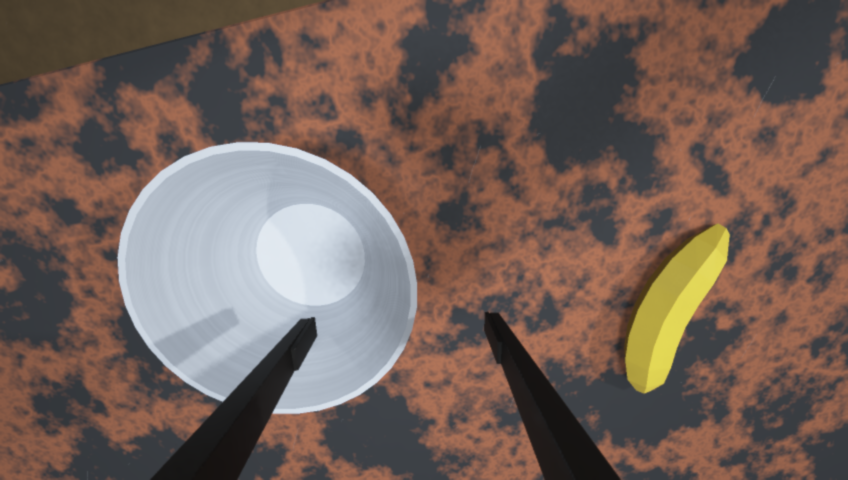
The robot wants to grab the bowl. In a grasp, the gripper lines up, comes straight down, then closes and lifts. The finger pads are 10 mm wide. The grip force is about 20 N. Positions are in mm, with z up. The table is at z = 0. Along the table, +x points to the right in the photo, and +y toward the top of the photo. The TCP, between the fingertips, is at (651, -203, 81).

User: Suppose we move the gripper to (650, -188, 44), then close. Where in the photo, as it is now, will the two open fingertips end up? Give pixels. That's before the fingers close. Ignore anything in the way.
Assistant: (332, 269) and (470, 265)

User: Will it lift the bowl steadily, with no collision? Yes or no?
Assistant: No

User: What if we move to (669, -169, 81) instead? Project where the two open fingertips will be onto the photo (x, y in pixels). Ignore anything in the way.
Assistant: (348, 258) and (526, 253)

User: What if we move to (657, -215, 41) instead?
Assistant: (347, 308) and (478, 304)

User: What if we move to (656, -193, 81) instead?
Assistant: (323, 306) and (494, 301)

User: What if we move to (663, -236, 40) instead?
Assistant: (359, 336) and (485, 332)
